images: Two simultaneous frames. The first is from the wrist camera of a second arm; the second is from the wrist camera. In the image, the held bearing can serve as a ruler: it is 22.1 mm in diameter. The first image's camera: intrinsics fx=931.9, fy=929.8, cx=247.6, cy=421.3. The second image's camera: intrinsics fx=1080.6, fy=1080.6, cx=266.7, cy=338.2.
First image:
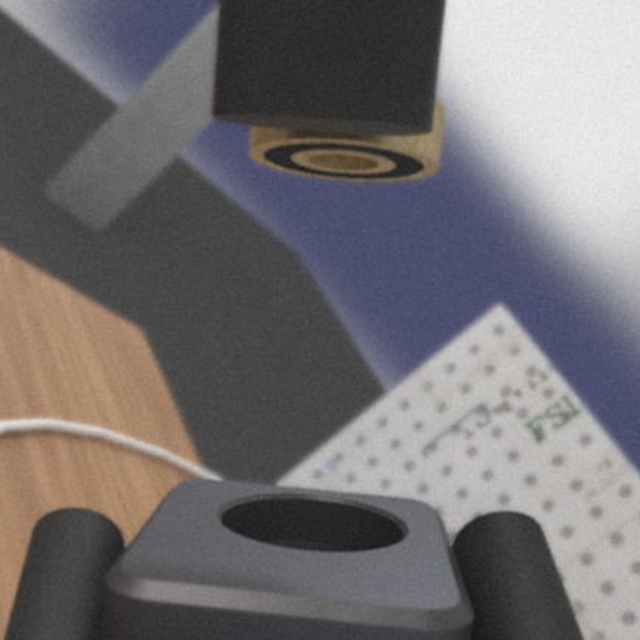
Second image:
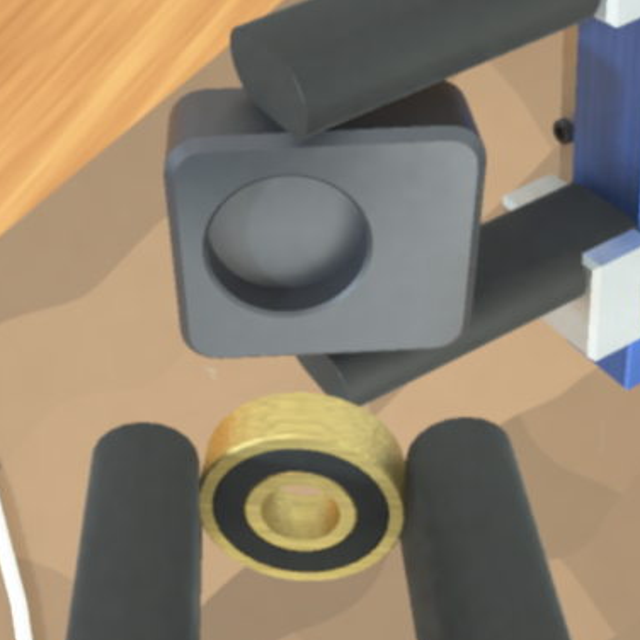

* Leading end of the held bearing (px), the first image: (343, 162)
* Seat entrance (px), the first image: (312, 519)
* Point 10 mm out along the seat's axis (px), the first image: (318, 442)
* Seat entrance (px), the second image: (287, 249)
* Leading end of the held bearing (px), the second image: (304, 469)
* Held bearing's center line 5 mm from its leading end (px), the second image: (301, 502)
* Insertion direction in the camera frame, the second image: [-0.03, -0.62, 0.79]
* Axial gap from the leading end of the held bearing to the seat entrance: 43.6 mm
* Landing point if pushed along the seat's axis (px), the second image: (287, 249)
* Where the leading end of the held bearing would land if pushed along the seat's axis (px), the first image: (312, 519)
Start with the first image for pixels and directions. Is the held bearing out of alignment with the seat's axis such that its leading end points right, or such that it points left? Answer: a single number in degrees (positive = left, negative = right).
+1
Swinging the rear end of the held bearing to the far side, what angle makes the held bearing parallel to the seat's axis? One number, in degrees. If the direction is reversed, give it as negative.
-7
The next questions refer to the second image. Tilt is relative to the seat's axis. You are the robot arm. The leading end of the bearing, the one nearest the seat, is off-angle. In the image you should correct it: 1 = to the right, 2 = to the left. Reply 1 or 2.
2
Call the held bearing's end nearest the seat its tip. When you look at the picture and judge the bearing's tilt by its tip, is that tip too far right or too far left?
The tip is too far right.
